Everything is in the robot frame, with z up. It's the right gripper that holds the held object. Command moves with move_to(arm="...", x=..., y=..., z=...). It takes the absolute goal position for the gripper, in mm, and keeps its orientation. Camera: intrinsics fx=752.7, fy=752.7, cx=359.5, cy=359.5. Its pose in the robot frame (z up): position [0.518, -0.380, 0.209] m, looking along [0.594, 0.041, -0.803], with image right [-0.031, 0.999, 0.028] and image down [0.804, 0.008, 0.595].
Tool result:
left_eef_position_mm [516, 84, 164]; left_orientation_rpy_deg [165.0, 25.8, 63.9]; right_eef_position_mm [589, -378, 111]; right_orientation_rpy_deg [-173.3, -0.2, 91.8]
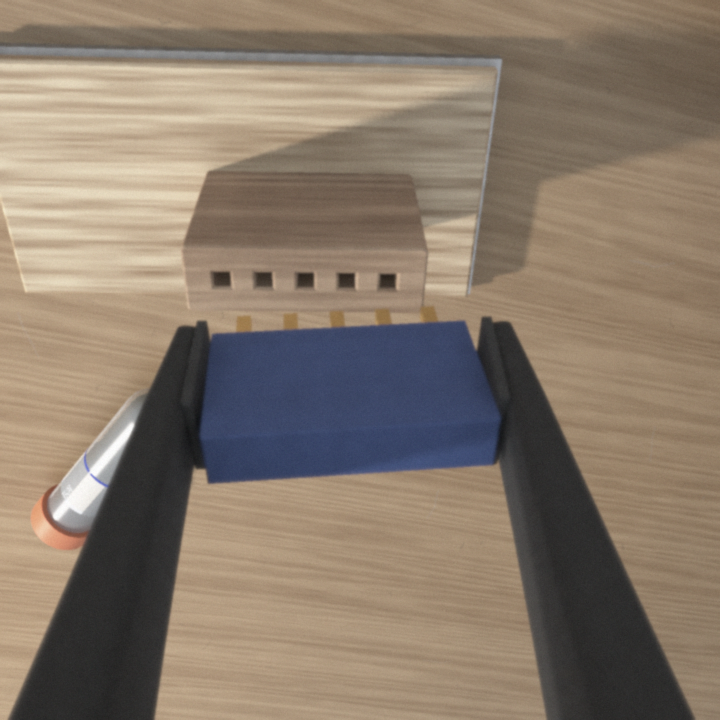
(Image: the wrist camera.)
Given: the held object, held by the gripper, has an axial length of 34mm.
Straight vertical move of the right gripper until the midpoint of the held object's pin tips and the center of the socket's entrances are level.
move_to(arm="right", x=589, y=-378, z=96)

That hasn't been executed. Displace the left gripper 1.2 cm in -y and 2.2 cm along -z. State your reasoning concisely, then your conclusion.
Now at [516, 84, 164]
Move by [0, -12, -22]
x: 516 + 0 = 516
y: 84 - 12 = 72
z: 164 - 22 = 142
Answer: move_to(arm="left", x=516, y=72, z=142)
